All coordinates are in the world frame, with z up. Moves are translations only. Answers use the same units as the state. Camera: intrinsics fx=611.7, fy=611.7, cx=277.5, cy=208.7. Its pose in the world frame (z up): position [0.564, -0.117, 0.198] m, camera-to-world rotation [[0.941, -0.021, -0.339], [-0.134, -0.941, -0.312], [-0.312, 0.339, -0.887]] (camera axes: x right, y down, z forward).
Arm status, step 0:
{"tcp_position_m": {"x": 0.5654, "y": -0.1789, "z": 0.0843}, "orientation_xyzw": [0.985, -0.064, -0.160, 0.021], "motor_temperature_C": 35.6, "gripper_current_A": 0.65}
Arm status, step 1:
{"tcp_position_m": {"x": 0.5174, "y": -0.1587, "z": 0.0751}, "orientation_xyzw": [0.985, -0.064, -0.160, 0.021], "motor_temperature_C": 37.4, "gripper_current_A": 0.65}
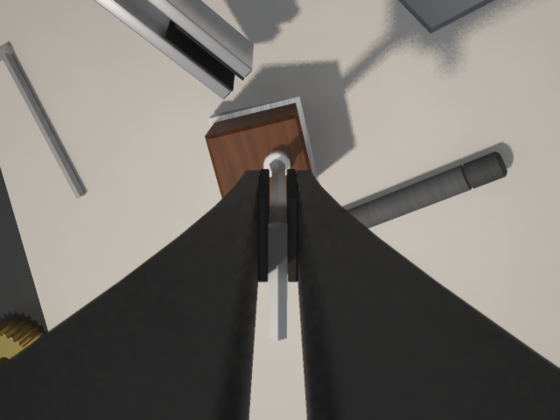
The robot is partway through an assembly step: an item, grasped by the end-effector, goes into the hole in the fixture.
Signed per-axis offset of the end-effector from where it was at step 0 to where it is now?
{"x": -0.0480, "y": 0.0202, "z": -0.0092}

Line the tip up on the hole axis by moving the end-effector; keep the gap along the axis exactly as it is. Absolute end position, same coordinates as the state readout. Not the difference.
{"x": 0.5170, "y": -0.1583, "z": 0.0752}
